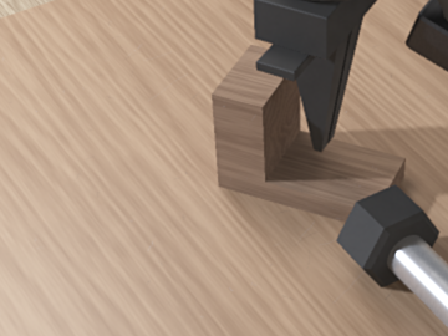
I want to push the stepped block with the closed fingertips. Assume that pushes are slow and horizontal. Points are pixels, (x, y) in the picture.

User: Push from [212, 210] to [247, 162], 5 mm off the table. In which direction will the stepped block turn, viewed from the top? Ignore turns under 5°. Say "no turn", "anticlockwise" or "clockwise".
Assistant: clockwise

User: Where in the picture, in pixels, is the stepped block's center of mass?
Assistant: [282, 140]

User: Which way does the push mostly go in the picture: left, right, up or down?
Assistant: up
